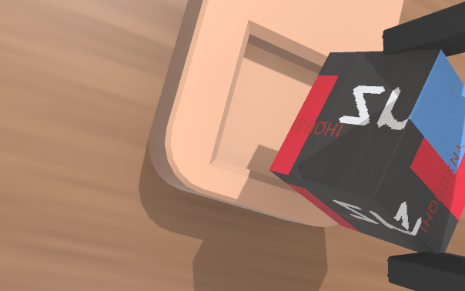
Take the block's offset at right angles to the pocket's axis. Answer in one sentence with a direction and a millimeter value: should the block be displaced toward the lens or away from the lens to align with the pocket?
It should be displaced 2.4 mm toward the lens.
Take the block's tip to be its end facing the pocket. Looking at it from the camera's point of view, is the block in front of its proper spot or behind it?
behind
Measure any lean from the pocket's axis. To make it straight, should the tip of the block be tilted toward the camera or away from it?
The tip should be tilted 11° away from the camera.
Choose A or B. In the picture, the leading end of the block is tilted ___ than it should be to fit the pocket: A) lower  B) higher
B
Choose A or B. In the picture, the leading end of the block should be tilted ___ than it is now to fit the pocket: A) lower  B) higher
A
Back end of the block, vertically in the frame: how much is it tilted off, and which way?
11°, down
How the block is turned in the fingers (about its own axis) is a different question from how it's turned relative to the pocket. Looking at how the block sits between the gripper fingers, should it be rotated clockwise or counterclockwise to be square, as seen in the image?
Counterclockwise
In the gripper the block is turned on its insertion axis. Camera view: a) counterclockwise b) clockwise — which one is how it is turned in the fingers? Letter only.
b
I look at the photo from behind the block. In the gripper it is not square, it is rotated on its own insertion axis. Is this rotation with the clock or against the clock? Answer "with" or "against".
with
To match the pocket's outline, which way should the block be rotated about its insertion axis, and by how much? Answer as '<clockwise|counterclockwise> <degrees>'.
counterclockwise 13
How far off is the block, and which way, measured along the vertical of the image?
7.1 mm toward the bottom
